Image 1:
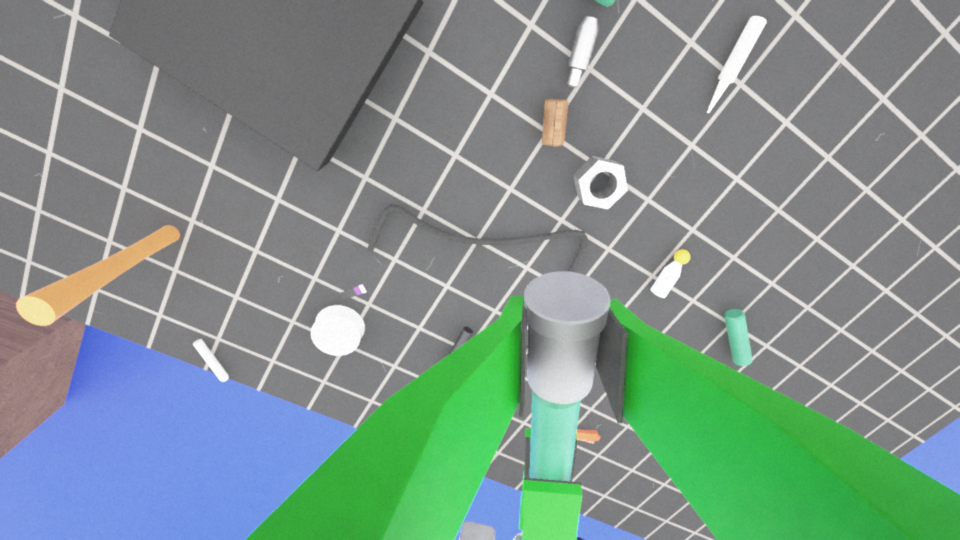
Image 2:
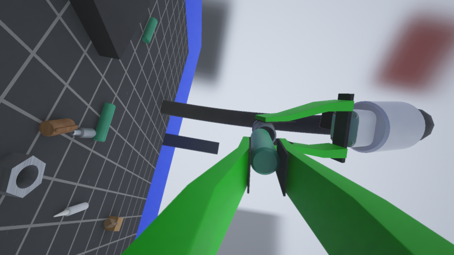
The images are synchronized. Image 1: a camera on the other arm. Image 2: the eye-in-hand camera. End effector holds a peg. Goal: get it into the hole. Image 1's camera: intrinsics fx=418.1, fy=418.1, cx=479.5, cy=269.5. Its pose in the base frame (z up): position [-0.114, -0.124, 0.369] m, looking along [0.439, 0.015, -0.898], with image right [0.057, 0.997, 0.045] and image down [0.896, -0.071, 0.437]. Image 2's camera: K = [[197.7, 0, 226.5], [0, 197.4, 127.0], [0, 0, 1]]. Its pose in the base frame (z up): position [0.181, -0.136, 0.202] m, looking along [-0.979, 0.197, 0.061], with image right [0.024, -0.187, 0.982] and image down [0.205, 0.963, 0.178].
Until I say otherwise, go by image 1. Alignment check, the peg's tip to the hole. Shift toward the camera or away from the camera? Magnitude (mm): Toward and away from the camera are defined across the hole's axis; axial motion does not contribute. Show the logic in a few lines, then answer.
Image 1: leading end at [557, 385], hole at [559, 378]
Image 2: leading end at [260, 137], hole at [265, 135]
Let g be the gap along the axis, d the offset away from image 1's camera, and s the offset to the right in image 1
s ≈ -0.6 mm
In image 1 it looks 2.8 mm out along the axis: 0.66 g - 0.75 d = 2.8
In image 2 it looks -5.1 mm across the axis (right is positive): -0.97 d - 0.25 s = -5.1
Solving: g = 10.4 mm, d = 5.4 mm
Answer: Toward, 5.4 mm

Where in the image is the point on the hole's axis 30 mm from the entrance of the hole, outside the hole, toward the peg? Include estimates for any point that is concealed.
[555, 429]

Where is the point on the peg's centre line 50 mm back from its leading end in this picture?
[551, 460]

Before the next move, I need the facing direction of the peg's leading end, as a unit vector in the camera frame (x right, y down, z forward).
[-0.05, -0.82, -0.56]

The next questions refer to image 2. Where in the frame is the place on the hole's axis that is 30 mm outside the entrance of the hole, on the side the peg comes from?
[267, 143]

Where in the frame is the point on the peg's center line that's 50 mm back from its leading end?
[263, 153]

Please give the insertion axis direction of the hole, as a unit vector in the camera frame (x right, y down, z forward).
[0.12, -0.18, 0.98]

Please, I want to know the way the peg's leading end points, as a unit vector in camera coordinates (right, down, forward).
[0.12, -0.18, 0.98]

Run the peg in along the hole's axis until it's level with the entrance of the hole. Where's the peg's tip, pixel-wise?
[259, 135]

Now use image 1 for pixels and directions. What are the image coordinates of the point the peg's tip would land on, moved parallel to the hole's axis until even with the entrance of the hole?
[558, 366]
